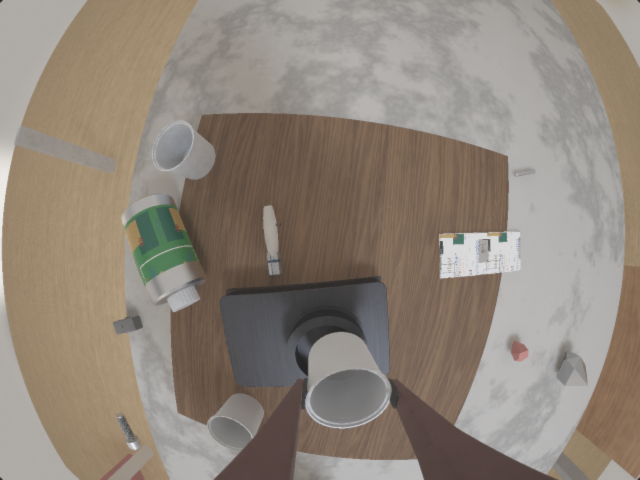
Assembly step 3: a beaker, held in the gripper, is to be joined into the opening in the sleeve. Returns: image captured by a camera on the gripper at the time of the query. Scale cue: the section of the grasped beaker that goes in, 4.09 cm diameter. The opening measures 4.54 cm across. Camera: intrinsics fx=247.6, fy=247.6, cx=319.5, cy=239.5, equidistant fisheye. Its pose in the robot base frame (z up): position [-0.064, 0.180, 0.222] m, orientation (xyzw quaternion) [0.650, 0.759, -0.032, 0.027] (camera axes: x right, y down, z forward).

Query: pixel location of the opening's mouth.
(327, 355)

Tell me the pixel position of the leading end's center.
(338, 357)

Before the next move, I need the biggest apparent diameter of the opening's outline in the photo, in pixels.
65

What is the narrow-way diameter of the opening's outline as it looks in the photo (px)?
56

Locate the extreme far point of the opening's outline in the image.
(330, 381)

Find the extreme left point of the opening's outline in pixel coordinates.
(295, 357)

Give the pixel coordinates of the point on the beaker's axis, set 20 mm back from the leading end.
(342, 374)

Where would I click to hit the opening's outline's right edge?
(359, 351)

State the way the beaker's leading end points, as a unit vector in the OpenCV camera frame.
[-0.06, -0.11, 0.99]

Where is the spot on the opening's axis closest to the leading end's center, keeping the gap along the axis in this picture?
(327, 357)

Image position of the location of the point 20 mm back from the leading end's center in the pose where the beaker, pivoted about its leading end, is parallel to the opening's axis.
(340, 371)

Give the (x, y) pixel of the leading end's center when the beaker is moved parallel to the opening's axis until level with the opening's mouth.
(338, 355)

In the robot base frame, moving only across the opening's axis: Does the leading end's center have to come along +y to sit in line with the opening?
no

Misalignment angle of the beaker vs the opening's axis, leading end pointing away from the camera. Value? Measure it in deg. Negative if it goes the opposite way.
-8

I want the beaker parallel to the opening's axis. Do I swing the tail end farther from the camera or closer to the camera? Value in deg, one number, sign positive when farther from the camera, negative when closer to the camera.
-8

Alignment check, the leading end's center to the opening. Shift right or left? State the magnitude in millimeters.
7.4 mm left

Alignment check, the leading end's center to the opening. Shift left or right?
left

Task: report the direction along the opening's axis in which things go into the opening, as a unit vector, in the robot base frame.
[0.02, -0.08, -1.00]

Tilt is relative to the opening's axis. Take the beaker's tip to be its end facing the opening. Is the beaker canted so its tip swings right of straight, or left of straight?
Left

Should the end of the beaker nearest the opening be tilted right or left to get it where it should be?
right

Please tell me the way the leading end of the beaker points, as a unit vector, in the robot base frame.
[-0.10, -0.16, -0.98]

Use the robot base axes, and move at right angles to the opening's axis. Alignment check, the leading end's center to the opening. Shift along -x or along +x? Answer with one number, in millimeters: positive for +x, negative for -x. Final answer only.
1.1
